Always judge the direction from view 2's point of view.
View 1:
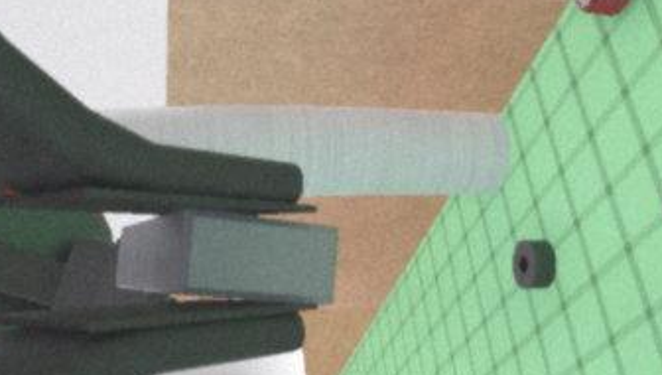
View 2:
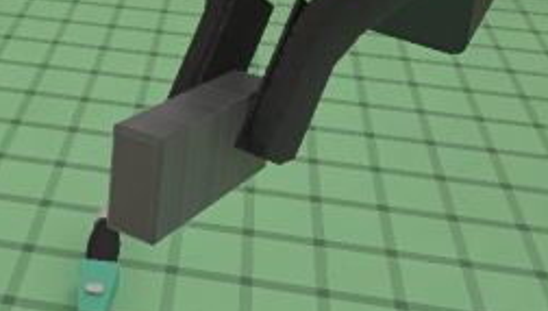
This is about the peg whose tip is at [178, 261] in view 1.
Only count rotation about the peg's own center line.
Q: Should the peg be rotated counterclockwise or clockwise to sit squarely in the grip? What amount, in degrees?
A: Clockwise, 6°
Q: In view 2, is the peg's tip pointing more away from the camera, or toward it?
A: Toward
